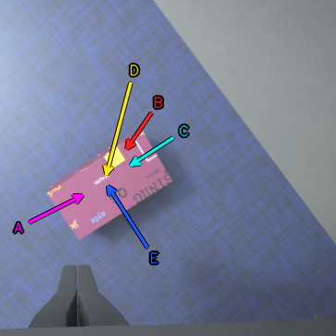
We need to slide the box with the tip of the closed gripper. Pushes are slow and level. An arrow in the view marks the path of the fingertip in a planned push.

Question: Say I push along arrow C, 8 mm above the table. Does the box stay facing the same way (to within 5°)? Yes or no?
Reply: Yes
